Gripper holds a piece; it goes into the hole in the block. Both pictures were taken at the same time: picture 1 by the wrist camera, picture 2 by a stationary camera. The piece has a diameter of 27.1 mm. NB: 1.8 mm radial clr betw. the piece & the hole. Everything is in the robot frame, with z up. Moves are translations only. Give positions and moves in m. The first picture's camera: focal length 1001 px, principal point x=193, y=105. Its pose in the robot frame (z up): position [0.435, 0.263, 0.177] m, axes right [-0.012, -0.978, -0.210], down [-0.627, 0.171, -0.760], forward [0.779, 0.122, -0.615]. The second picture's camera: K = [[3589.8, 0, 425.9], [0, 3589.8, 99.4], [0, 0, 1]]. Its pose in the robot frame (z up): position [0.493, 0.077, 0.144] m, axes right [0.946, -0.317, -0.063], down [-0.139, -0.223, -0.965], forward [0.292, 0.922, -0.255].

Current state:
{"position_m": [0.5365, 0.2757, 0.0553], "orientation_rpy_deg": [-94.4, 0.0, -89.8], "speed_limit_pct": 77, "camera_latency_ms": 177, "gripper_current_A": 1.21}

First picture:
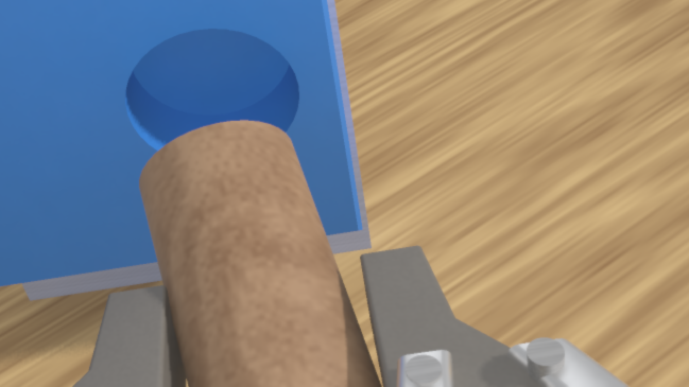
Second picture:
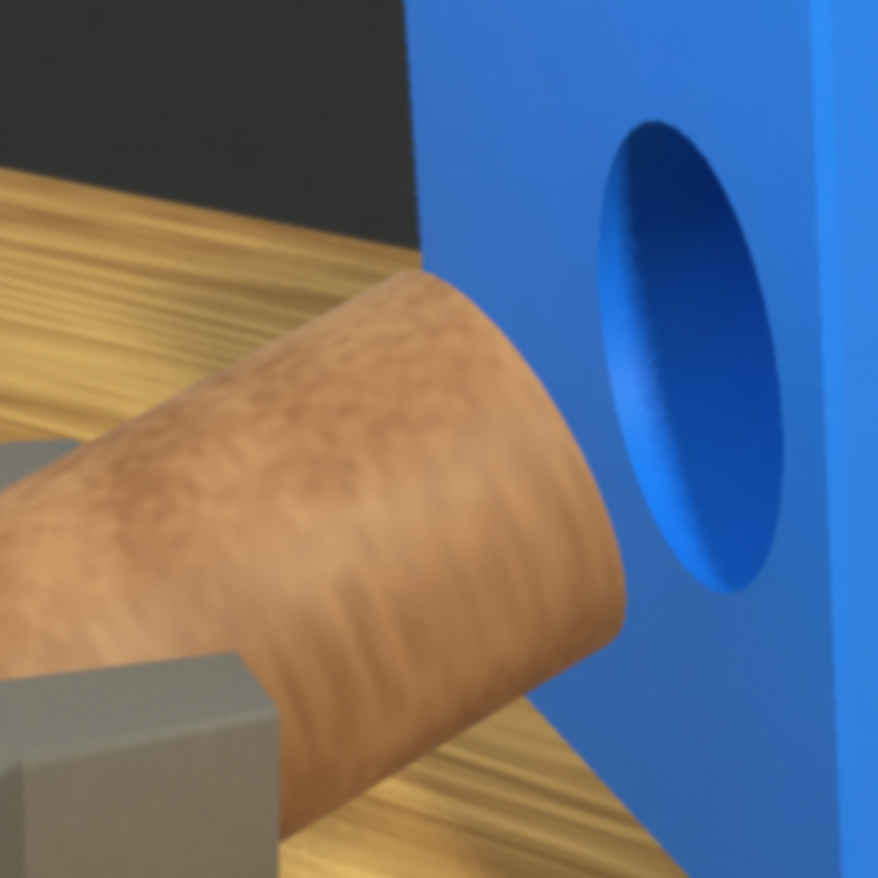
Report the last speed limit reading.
77%

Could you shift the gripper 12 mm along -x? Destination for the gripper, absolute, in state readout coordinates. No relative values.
[0.5245, 0.2757, 0.0553]
